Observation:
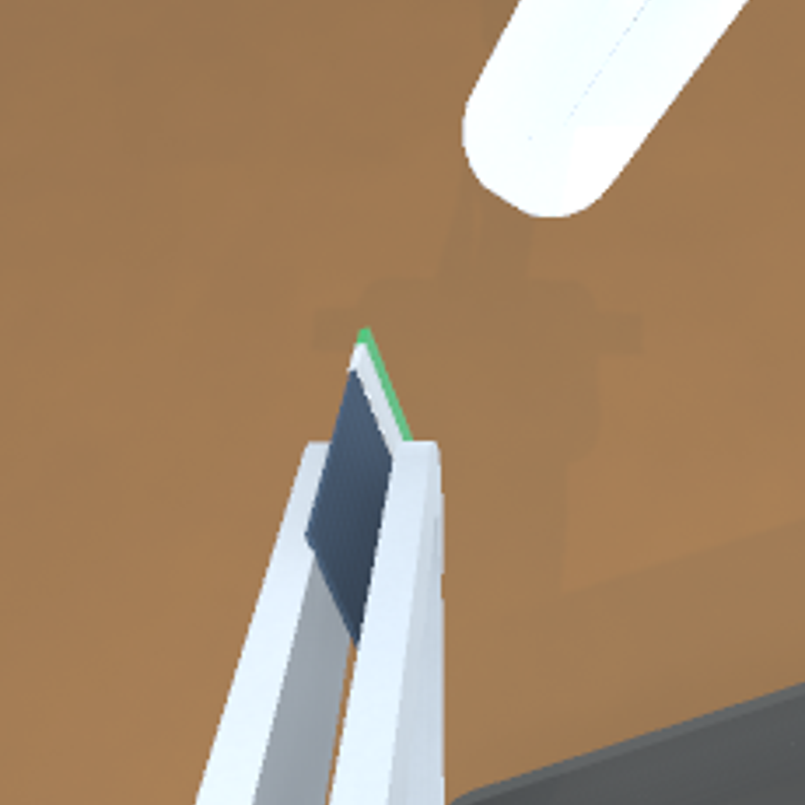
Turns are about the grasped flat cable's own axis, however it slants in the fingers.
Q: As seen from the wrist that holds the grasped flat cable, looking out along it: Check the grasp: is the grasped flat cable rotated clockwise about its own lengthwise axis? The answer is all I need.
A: No
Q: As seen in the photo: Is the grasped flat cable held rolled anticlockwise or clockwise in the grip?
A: Anticlockwise
